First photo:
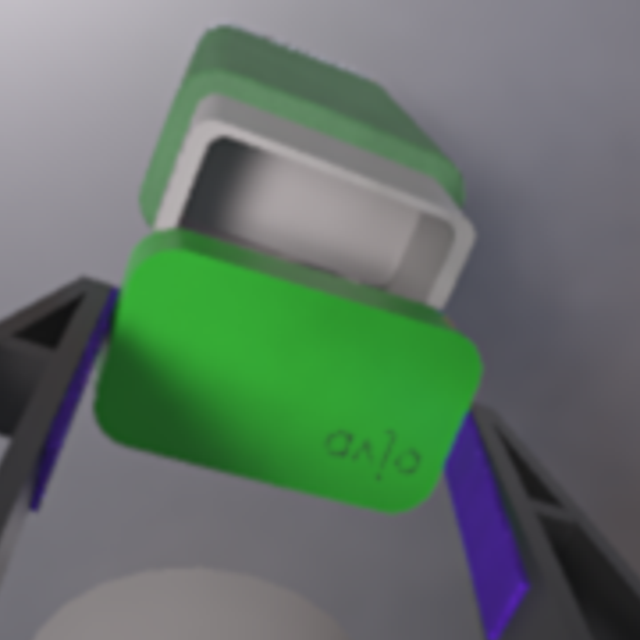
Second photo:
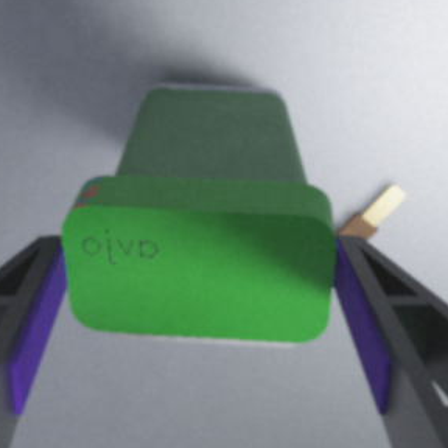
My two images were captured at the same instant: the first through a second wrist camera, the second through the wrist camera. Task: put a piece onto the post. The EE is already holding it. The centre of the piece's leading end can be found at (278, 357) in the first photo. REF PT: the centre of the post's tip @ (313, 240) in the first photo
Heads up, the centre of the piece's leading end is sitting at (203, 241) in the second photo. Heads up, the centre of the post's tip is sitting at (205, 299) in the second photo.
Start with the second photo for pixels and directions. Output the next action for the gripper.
Swing the piece's tail end 4° right and 5° closer to the camera, pivoting on its leading end. Turn it 2° clockwise, as seen from its tail end. Move the piece 1.0 mm right and 15.7 mm farther from the camera. Then slide it straight on.

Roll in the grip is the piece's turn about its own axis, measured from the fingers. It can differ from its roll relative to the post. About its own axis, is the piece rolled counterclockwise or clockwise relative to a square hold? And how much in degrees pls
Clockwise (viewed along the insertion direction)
0°

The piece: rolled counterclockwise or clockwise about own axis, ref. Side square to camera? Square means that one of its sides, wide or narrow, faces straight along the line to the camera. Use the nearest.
Counterclockwise
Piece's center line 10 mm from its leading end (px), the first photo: (288, 384)
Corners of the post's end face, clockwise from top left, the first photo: (198, 113), (481, 224), (419, 357), (143, 257)
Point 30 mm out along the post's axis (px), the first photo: (332, 319)
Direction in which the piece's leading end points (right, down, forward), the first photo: [-0.14, -0.30, 0.94]
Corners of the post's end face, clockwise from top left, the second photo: (102, 247), (313, 258), (302, 348), (104, 338)
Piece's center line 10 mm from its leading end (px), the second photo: (198, 270)
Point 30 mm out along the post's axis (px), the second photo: (201, 392)
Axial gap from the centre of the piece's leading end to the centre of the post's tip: 5.4 mm
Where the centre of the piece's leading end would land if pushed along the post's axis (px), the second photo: (204, 229)
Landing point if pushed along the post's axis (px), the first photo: (277, 342)

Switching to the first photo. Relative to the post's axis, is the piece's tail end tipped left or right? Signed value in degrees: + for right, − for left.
6
